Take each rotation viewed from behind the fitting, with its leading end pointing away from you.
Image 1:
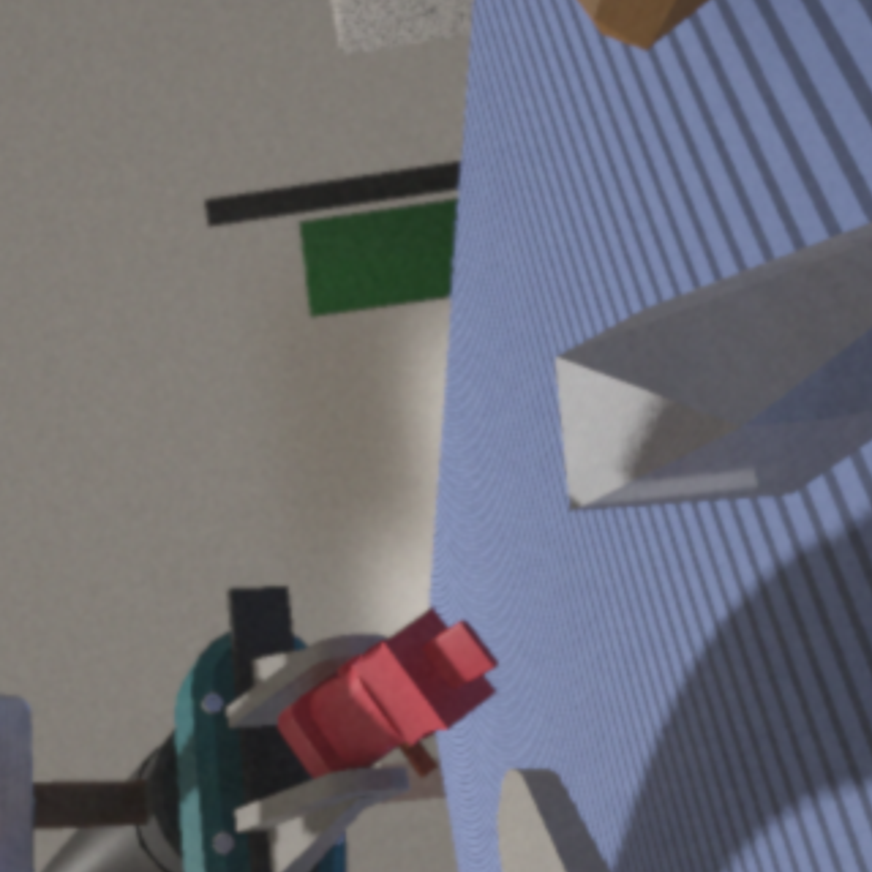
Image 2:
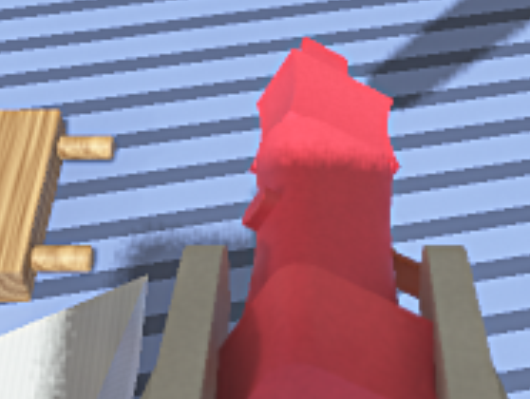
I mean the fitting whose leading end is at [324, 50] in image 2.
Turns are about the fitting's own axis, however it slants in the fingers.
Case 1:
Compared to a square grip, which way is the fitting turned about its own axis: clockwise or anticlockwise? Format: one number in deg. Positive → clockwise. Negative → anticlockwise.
+31
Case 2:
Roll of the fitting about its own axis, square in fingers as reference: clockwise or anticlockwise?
Clockwise
